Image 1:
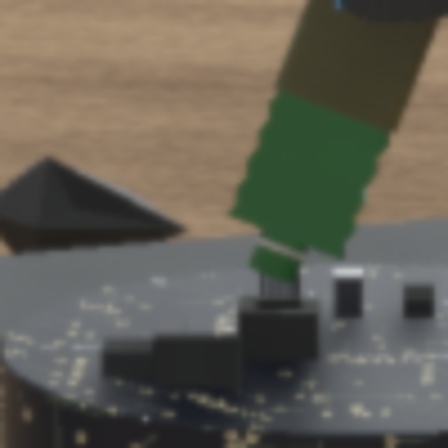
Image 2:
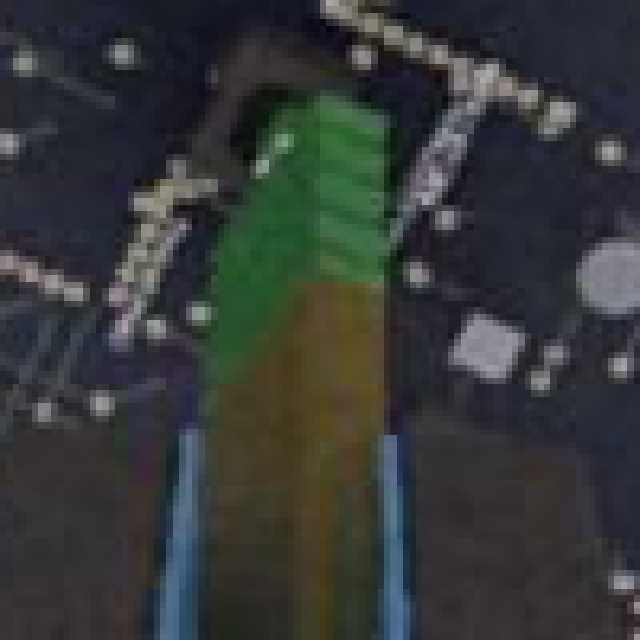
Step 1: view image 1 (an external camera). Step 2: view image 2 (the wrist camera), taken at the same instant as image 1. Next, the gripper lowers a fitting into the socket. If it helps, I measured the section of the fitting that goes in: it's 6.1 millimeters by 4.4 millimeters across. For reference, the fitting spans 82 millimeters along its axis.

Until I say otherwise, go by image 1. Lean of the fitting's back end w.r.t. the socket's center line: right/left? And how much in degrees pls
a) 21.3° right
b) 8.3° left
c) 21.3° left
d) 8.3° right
a
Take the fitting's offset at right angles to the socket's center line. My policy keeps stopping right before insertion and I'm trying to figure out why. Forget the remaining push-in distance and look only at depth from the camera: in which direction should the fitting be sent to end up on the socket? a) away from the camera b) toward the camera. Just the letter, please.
b
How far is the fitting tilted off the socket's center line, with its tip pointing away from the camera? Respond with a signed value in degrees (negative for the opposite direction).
-7.6
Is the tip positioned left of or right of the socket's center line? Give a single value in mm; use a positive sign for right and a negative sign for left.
-1.0
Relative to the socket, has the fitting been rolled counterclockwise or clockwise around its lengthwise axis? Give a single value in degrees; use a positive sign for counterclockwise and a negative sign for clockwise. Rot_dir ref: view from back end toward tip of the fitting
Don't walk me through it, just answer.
-2.7
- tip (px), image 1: [270, 275]
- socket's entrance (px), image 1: [279, 304]
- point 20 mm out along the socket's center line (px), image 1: [278, 143]
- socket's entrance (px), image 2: [270, 128]
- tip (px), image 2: [299, 138]
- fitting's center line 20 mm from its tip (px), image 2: [291, 350]
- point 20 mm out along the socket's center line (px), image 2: [268, 225]
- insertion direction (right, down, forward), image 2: [-0.01, -0.33, 0.95]
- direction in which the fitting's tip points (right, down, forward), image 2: [0.02, -0.66, 0.75]
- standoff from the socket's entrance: 3.3 mm
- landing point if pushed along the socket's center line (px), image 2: [299, 123]
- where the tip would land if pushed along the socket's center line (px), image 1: [270, 301]
